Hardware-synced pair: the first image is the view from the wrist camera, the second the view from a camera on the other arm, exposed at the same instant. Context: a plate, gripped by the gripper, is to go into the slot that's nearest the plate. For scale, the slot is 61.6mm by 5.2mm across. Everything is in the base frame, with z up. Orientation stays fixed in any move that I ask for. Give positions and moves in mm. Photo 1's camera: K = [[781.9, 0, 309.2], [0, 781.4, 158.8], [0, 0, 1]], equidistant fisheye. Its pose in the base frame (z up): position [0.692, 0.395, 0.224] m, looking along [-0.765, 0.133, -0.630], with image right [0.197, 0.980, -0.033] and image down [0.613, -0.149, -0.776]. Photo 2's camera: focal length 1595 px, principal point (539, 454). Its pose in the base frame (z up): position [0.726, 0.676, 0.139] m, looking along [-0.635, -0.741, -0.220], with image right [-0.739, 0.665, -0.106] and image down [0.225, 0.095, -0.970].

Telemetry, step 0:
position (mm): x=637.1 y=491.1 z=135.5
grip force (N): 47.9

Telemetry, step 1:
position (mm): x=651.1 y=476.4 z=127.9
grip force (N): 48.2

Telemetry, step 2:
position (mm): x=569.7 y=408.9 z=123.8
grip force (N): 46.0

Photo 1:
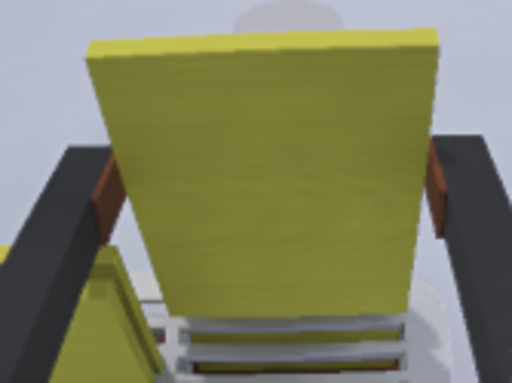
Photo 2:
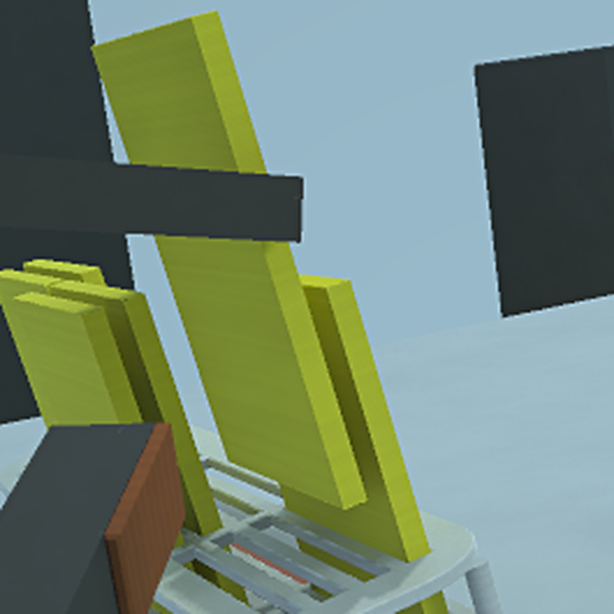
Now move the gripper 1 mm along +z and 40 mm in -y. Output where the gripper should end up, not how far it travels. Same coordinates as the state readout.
x=569.7 y=368.9 z=124.8
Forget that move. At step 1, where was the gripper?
x=651.1 y=476.4 z=127.9
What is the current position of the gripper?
x=569.7 y=408.9 z=123.8
